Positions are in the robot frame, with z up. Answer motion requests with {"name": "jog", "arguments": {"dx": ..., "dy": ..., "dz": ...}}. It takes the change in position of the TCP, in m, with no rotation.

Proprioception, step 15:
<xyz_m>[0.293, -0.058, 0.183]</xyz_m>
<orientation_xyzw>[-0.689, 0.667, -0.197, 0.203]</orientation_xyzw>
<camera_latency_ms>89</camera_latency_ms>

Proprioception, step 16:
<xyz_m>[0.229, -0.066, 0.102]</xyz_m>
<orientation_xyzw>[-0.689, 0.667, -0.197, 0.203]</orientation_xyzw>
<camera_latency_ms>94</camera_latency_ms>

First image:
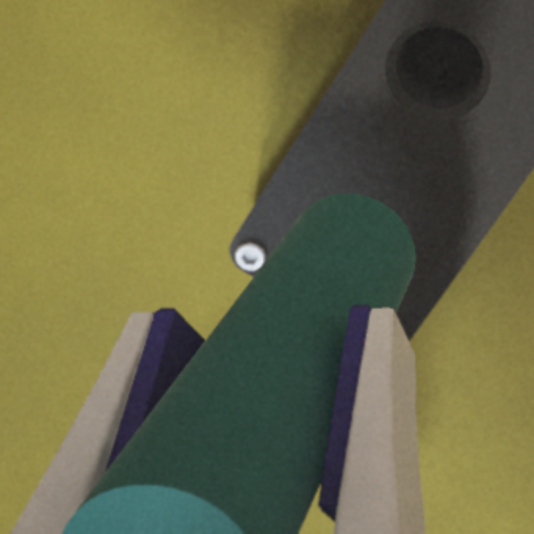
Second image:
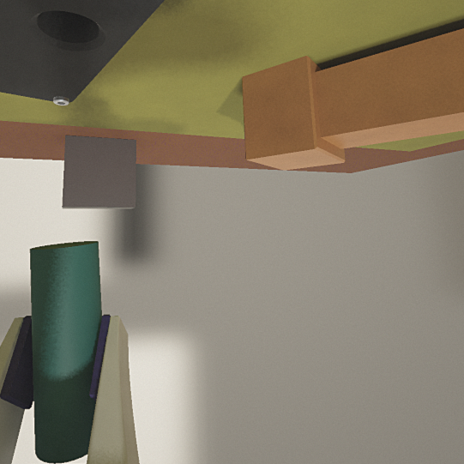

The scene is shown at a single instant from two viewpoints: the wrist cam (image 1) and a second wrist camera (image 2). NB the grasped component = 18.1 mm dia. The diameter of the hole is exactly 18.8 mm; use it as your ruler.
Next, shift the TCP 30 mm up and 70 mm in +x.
{"name": "jog", "arguments": {"dx": 0.070, "dy": 0.000, "dz": 0.030}}
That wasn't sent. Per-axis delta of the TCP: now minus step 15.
[-0.064, -0.008, -0.081]
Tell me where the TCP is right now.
[0.229, -0.066, 0.102]
